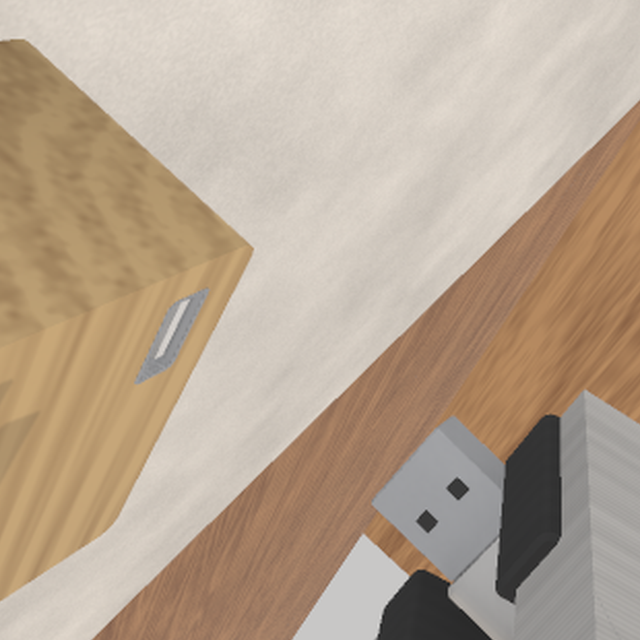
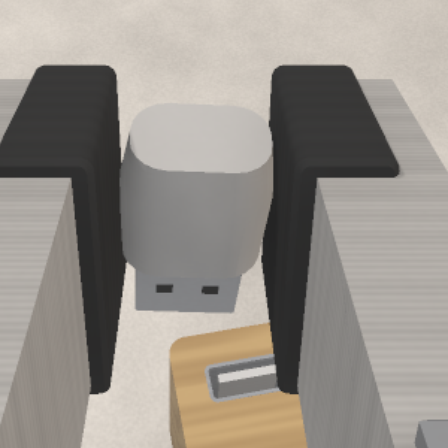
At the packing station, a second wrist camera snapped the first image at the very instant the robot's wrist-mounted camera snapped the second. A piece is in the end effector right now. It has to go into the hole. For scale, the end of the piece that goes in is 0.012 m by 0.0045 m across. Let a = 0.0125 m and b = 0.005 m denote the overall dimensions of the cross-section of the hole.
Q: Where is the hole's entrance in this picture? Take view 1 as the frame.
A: (171, 337)
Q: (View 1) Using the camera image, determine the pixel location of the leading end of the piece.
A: (411, 458)
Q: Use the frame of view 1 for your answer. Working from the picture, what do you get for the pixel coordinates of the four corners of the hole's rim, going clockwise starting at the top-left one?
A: (173, 305), (206, 291), (169, 365), (137, 381)
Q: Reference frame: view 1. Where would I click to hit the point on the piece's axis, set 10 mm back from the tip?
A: (481, 526)
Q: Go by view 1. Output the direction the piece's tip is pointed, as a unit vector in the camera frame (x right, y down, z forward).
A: [-0.72, -0.69, 0.01]
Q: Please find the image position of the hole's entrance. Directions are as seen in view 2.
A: (250, 376)
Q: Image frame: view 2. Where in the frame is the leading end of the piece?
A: (184, 296)
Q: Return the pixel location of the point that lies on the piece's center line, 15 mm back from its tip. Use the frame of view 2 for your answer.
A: (192, 227)
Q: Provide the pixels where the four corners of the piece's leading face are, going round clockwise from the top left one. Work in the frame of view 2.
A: (137, 279), (232, 281), (234, 314), (135, 311)
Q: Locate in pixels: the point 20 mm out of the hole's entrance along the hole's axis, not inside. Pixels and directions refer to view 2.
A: (262, 316)
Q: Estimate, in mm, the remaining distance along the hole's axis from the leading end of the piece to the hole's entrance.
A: 29.3 mm
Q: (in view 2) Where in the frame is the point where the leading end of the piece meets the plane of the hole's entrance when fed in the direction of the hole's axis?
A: (182, 389)
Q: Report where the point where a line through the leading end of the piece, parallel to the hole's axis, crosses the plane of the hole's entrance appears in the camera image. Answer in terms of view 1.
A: (203, 268)
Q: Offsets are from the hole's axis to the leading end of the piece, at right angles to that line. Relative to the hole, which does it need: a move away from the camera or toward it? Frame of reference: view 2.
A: away
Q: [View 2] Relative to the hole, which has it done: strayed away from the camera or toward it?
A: toward
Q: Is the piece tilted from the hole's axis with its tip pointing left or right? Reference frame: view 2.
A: left
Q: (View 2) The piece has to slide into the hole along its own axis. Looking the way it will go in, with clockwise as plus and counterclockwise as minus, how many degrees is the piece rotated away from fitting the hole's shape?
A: +11°
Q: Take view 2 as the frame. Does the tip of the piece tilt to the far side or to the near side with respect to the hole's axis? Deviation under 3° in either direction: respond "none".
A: none
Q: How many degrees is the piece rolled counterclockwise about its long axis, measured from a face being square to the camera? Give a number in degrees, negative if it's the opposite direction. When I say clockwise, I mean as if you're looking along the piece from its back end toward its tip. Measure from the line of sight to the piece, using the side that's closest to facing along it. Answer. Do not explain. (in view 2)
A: 5
